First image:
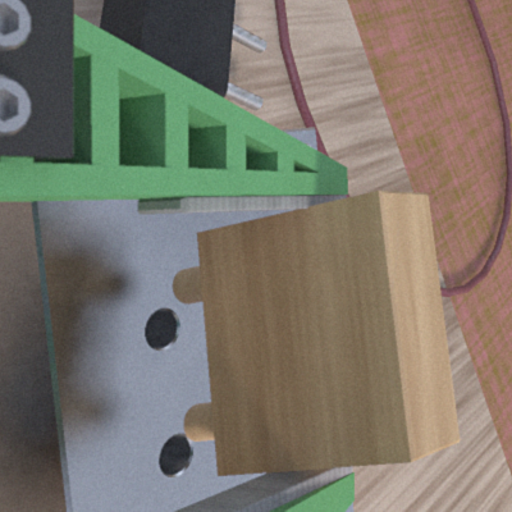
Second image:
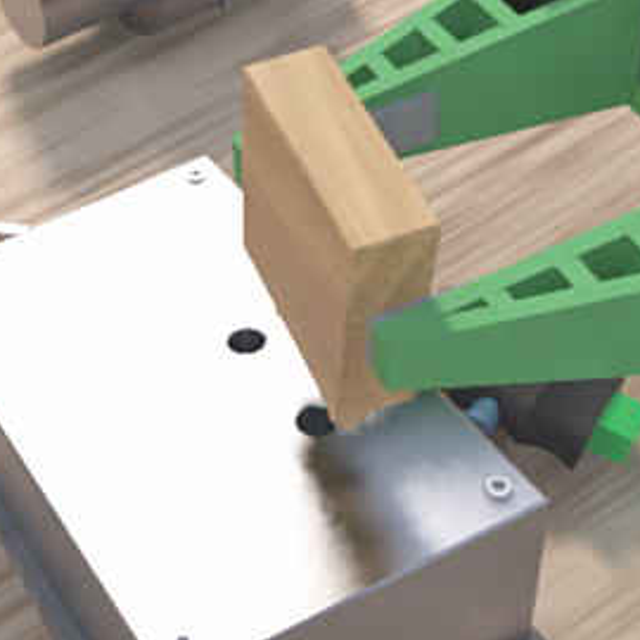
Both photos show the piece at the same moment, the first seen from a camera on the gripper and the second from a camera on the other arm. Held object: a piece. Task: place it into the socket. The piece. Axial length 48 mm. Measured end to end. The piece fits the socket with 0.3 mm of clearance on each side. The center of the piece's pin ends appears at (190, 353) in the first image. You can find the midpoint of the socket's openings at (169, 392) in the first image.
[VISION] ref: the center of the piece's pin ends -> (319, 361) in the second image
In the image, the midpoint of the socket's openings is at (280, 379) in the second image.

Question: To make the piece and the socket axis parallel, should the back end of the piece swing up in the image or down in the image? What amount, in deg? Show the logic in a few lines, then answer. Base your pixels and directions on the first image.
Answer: Tip at (190, 353)
30 mm back along its center line: (328, 332)
If it were straight, that would be at (332, 360)
The difference has a component of 27.4 px up in the image
At about 6.65 px/mm, that's 27.4 / 6.65 = 4.1 mm
Its back end leans asin(4.1 / 30) = 8° that way, so its tip points down in the image
Answer: down, 8 degrees

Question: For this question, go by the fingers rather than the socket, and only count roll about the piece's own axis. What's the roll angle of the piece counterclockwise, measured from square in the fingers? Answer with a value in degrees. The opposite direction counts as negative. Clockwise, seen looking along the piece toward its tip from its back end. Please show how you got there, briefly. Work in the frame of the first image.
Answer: Across its tip, its midline runs from (183, 269) to (197, 440)
Square in the fingers, that would run from (180, 269) to (200, 440)
So it's rolled about 2° clockwise
Answer: -2

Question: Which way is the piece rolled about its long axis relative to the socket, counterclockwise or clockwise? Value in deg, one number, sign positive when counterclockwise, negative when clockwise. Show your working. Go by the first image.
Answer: Across its tip, its midline runs from (183, 269) to (197, 440)
Matched to the socket, that would run from (172, 271) to (208, 436)
So it's rolled about 9° clockwise
Answer: -9

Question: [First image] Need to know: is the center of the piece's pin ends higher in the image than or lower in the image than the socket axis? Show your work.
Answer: Tip at (190, 353), socket at (169, 392)
Gap along the axis ≈ 9.2 mm
Pushed straight in, it lands at (151, 352)
Its miss has a component of 39.4 px up in the image
Scale that way ≈ 5.99 px/mm
Offset = 39.4 / 5.99 = 6.6 mm
Answer: higher

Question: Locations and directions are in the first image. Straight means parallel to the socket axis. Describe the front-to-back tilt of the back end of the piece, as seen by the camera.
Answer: Leaning toward the camera

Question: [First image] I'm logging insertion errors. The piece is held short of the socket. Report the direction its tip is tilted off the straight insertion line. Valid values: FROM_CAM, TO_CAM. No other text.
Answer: FROM_CAM

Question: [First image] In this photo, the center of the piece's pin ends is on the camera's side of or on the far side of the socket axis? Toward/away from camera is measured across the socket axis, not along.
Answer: camera's side

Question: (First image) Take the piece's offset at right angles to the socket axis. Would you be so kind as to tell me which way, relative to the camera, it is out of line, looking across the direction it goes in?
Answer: Toward the camera
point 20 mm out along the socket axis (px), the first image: (256, 398)
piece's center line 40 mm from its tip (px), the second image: (334, 182)
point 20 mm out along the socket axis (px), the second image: (275, 290)
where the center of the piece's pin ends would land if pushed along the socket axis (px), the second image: (320, 401)

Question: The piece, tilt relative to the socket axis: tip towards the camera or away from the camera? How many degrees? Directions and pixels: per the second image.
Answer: away, 7 degrees

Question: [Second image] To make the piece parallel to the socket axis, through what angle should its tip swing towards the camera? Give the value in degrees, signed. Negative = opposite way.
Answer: 7
